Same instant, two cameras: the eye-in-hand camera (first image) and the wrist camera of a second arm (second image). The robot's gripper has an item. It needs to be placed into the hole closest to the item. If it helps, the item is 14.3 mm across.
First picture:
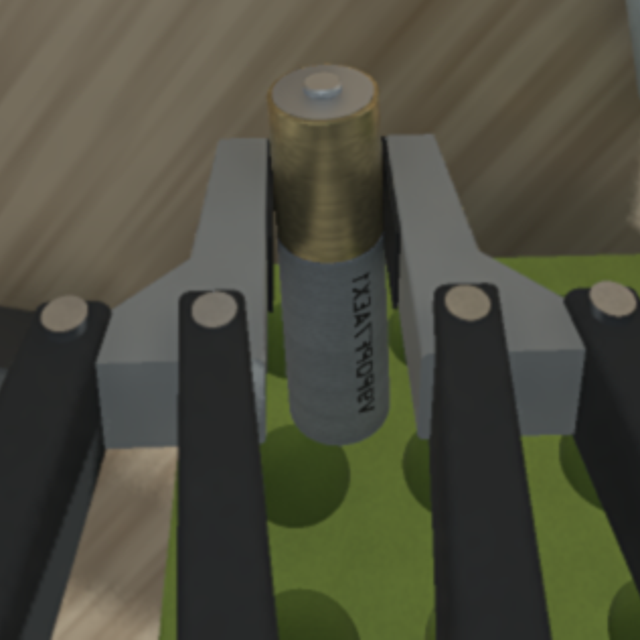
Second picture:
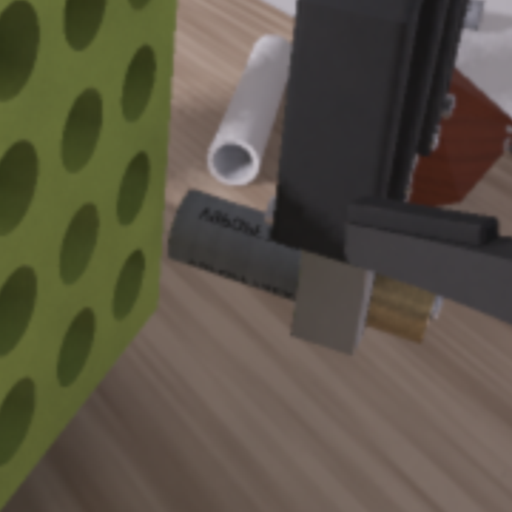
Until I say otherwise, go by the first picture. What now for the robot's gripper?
Tilt the item's tail end 3° right and 5° toward the camera, pivoting on its tip. Move the item 6.1 mm left and 1.2 mm toward the camera. Then guide it straight in.
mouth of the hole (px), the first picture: (296, 473)
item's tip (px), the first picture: (339, 403)
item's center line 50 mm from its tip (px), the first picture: (322, 90)
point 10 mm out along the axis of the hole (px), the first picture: (296, 425)
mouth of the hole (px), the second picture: (133, 188)
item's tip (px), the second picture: (179, 223)
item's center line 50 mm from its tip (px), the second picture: (432, 307)
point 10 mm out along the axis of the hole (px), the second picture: (179, 201)
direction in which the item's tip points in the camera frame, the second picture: [-0.93, -0.28, 0.24]
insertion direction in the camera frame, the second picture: [-0.92, -0.21, 0.32]
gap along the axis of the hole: 12.8 mm
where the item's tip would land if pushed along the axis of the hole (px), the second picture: (120, 206)
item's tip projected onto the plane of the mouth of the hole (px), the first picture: (338, 465)
